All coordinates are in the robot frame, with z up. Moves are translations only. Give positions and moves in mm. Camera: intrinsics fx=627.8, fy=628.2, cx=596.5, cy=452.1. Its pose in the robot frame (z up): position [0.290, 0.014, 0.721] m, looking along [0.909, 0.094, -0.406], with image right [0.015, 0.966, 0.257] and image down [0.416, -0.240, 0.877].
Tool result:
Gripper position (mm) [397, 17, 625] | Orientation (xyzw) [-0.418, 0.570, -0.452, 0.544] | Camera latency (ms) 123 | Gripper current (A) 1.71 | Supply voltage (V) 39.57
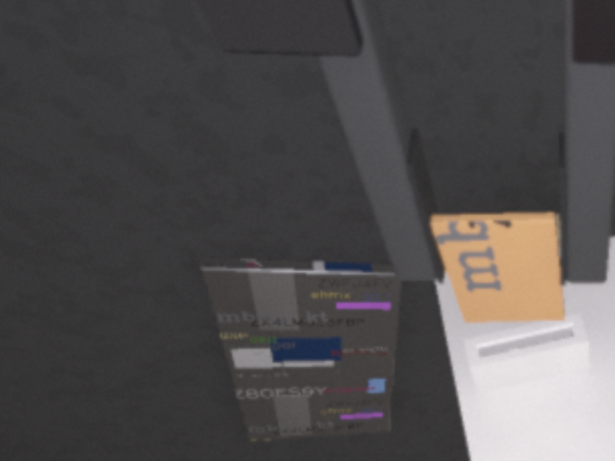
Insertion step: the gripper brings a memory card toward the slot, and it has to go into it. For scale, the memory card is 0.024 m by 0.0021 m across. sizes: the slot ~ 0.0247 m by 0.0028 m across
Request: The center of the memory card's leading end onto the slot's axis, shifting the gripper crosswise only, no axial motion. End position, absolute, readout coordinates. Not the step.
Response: [397, 19, 624]
